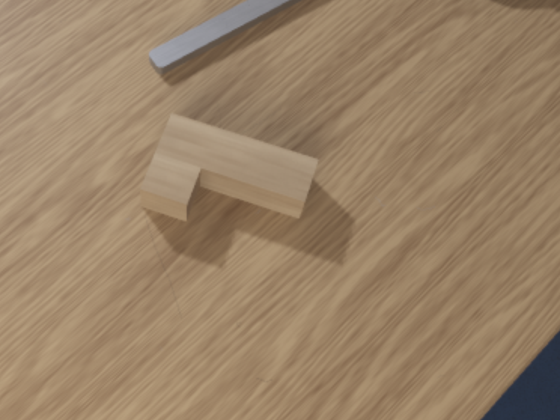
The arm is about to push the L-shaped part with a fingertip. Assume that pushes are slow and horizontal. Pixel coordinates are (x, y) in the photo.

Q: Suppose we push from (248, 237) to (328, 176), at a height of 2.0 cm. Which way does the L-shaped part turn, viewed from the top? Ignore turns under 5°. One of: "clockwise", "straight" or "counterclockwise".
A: counterclockwise
